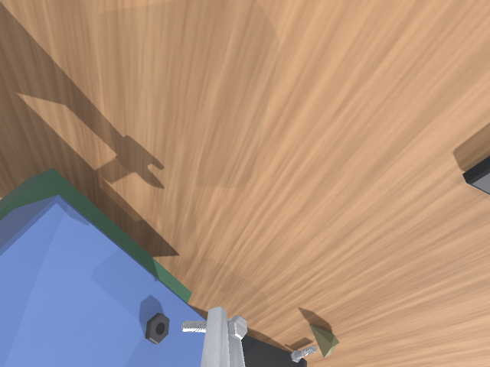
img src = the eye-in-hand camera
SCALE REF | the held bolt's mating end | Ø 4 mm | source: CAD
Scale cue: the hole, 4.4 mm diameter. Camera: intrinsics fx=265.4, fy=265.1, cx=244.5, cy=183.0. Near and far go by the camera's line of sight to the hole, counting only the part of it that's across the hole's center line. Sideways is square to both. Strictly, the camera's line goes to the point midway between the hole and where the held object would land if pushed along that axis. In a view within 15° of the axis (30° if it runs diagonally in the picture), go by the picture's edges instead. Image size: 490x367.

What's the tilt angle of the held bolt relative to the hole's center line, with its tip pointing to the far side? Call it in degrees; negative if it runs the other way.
+8
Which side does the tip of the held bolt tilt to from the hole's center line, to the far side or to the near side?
far side
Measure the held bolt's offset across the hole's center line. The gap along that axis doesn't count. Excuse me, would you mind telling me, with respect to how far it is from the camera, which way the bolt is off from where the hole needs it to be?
Too far from the camera
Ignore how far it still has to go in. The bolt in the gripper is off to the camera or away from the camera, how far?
Away from the camera, 9 mm.
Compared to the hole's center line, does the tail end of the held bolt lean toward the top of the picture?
yes
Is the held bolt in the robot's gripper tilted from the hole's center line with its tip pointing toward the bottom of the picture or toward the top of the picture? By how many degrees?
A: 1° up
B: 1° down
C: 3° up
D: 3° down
D
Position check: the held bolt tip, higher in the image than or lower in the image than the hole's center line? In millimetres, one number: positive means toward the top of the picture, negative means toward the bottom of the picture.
+2
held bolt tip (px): (185, 326)
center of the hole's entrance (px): (160, 328)
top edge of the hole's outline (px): (162, 322)
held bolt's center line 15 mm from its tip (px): (211, 326)
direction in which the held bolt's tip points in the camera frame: [-0.77, 0.29, 0.56]
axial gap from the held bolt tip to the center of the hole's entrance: 4 mm
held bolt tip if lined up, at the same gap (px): (167, 329)
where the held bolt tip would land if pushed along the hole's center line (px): (178, 325)
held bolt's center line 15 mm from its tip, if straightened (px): (214, 329)
